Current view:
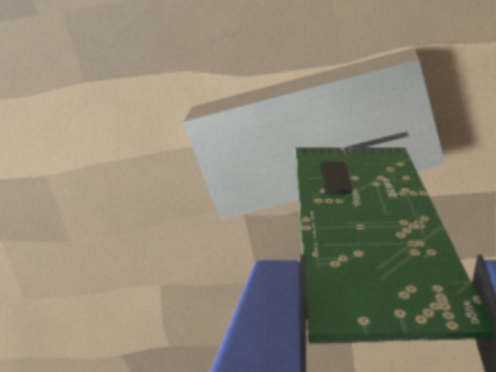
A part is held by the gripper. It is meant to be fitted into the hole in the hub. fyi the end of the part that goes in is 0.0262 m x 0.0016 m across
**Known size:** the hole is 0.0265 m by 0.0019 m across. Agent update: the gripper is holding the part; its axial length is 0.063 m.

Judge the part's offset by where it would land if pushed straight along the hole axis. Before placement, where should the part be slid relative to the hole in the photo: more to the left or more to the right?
It should be slid more to the right.

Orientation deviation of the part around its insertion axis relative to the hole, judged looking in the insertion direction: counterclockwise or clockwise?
clockwise

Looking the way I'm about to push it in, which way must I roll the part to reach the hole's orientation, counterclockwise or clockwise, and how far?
Counterclockwise, 18°.

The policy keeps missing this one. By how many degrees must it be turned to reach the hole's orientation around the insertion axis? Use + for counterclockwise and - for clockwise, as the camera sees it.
18°

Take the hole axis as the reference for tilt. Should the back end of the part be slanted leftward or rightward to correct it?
It should be slanted leftward.

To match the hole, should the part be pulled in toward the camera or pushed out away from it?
Pushed out

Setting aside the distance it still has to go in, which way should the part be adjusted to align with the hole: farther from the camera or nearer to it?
Farther
